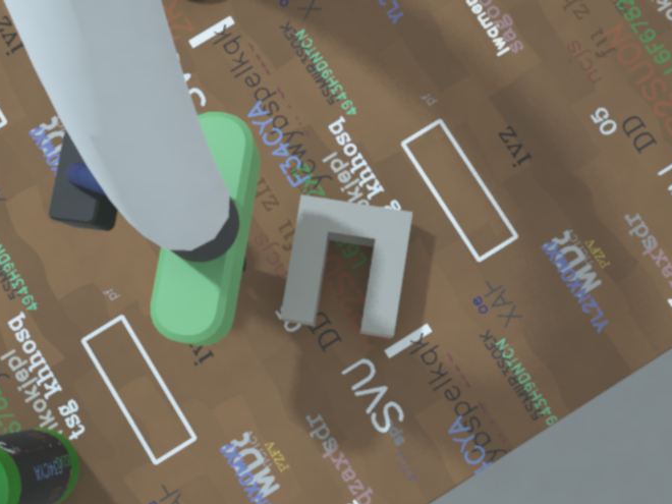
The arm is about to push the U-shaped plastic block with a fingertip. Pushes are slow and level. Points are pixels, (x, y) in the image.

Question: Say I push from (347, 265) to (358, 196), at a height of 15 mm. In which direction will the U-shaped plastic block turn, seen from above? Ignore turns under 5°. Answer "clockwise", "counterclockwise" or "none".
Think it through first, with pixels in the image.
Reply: In the image, it goes mostly up.
The center of mass is at (348, 260).
The push's line passes through the center of mass.
Pushing up, through the center of mass, slides it with almost no turn.
Answer: none
